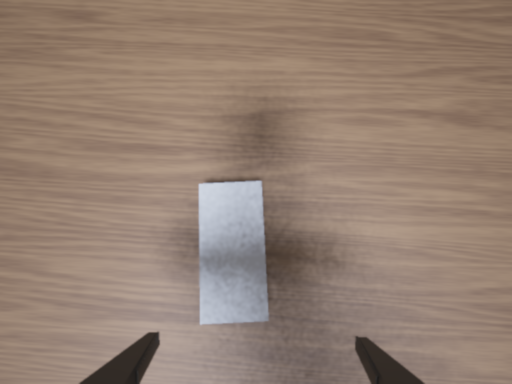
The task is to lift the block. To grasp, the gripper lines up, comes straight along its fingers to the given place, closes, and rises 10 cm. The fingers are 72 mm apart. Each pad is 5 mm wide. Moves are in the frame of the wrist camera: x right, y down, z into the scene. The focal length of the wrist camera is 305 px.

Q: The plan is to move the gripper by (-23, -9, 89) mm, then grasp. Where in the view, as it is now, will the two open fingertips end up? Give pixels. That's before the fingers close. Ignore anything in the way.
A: (167, 259) and (276, 261)

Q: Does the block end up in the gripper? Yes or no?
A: Yes

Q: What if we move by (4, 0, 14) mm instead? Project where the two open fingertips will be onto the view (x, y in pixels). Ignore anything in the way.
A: (179, 321) and (353, 325)

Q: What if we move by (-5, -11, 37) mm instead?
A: (173, 279) and (319, 282)

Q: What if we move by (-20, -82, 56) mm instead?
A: (154, 141) and (285, 143)
